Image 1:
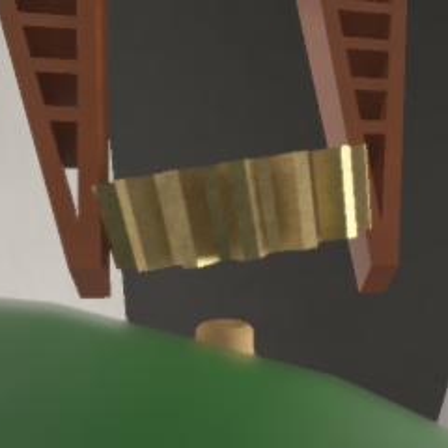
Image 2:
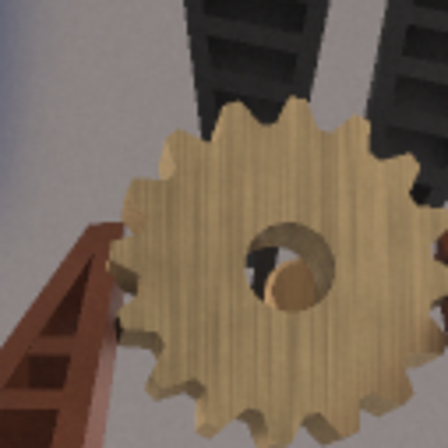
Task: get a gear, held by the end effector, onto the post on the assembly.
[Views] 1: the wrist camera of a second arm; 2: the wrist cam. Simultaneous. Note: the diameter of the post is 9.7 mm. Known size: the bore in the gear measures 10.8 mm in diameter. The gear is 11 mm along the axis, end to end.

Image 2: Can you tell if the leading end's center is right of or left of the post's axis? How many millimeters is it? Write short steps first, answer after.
Leading end at [273, 288], post at [300, 291]
Gap along the axis ≈ 12.7 mm
Pushed straight on, it lands at [271, 308]
Its miss has a component of 28.6 px left
Scale that way ≈ 7.29 px/mm
Offset = 28.6 / 7.29 = 3.9 mm
Answer: 3.9 mm left
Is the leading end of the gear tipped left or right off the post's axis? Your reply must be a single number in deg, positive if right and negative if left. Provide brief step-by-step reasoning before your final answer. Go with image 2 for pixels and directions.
Leading end at [273, 288]
10 mm back along its center line: [288, 269]
If it were straight, that would be at [275, 269]
The difference has a component of 12.8 px right
At about 8.45 px/mm, that's 12.8 / 8.45 = 1.5 mm
Its tail end leans asin(1.5 / 10) = 9° that way, so its leading end points left
Answer: -9
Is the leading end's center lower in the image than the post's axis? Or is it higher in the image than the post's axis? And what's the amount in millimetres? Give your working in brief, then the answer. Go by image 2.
Leading end at [273, 288], post at [300, 291]
Gap along the axis ≈ 12.7 mm
Pushed straight on, it lands at [271, 308]
Its miss has a component of 17.9 px down in the image
Scale that way ≈ 7.14 px/mm
Offset = 17.9 / 7.14 = 2.5 mm
Answer: 2.5 mm lower
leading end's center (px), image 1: [243, 243]
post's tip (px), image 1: [224, 324]
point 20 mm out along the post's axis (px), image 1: [217, 193]
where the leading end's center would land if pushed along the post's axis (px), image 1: [245, 320]
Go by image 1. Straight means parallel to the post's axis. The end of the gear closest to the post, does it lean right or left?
It leans right.
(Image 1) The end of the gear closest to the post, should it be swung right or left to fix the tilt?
It should be swung left.
